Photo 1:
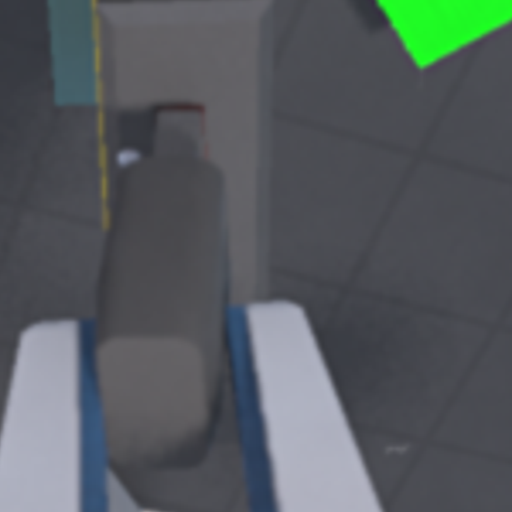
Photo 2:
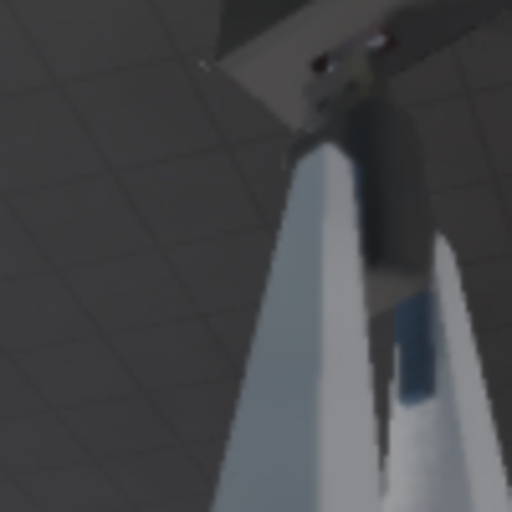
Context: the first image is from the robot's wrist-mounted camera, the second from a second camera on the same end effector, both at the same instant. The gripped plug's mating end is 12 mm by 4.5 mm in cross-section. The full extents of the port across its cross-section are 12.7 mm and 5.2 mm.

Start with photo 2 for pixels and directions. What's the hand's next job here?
Swing the gripped plug's back end 5° left and 6° to the near side, pivoting on its tip. Roll it 2° clockwise, as seen from its back end. Shift the gripped plug 0.001 m right and 0.001 m to the near side. Then guide it straight in.
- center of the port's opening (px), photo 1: [181, 156]
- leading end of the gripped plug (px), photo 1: [183, 159]
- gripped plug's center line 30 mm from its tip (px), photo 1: [159, 355]
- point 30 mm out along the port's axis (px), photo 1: [202, 345]
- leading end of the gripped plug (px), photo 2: [343, 72]
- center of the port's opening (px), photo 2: [353, 53]
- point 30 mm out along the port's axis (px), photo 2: [353, 212]
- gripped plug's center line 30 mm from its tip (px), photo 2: [364, 250]
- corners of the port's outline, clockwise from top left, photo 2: [306, 64], [378, 20], [400, 43], [329, 85]
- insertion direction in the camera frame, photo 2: [-0.02, -0.68, 0.74]
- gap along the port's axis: 0.003 m
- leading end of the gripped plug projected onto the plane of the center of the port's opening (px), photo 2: [343, 58]
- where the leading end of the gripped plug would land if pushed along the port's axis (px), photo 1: [181, 143]
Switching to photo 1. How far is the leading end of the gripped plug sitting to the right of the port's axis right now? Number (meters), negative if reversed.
0.000
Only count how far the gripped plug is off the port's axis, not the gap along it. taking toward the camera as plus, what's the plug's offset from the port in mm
+2 mm
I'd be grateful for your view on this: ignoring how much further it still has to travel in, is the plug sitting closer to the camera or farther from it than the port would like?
closer
